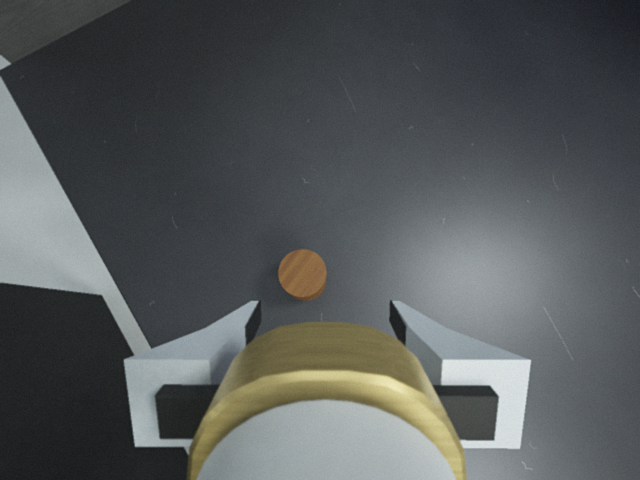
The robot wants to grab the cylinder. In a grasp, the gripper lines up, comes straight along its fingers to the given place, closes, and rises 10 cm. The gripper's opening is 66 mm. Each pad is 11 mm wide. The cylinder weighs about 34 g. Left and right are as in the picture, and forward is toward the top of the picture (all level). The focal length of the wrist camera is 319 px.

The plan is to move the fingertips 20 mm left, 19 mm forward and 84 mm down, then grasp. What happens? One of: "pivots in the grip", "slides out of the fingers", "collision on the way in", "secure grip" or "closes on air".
closes on air

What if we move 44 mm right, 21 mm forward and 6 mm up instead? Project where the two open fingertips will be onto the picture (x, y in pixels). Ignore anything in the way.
(346, 268) and (476, 267)

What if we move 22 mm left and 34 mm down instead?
(237, 312) and (343, 312)

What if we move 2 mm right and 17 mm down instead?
(271, 311) and (387, 311)

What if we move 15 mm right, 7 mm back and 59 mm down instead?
(298, 324) and (394, 323)
